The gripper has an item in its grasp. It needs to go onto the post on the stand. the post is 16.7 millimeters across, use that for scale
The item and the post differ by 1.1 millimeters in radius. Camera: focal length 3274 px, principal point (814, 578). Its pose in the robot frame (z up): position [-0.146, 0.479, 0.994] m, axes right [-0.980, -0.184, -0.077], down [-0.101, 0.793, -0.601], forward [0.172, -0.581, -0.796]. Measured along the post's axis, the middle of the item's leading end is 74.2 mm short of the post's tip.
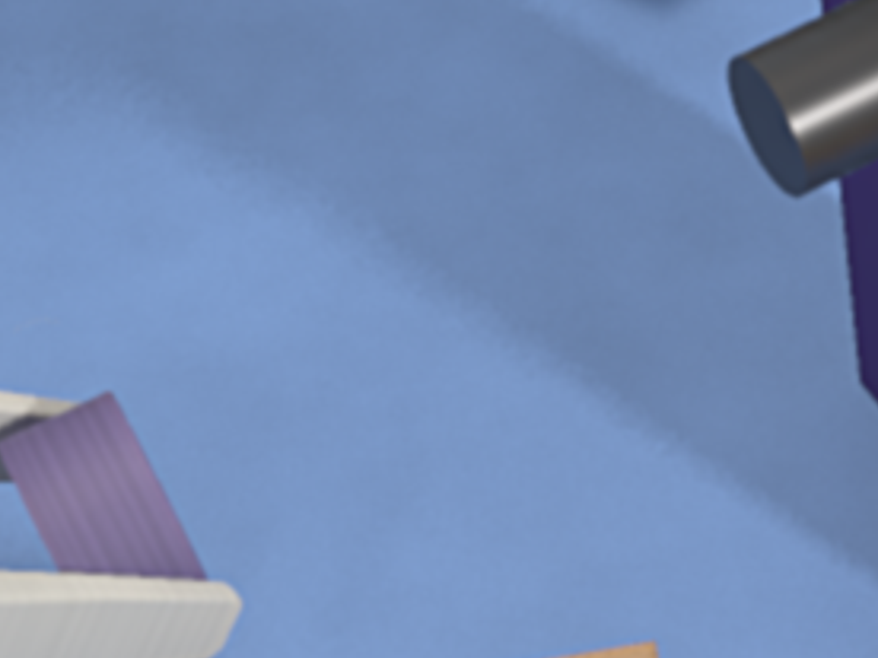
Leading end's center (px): (168, 504)
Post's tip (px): (766, 127)
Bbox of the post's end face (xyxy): [727, 56, 806, 198]
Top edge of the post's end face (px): (732, 57)
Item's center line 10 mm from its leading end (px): (80, 546)
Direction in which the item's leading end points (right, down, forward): [0.88, -0.44, 0.18]
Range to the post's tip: 35.5 cm
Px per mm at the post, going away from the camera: 2.8
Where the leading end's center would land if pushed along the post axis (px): (777, 204)
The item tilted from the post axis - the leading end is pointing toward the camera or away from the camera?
Toward
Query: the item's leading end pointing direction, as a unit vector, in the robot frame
[-0.78, -0.62, 0.06]
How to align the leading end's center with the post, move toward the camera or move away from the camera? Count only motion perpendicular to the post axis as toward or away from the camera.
Toward
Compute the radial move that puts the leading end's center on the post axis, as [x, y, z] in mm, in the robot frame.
[0.3, -0.4, 11.5]
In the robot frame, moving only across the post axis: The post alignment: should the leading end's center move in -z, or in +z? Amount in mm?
11.5 mm +z
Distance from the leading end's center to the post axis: 11.6 mm
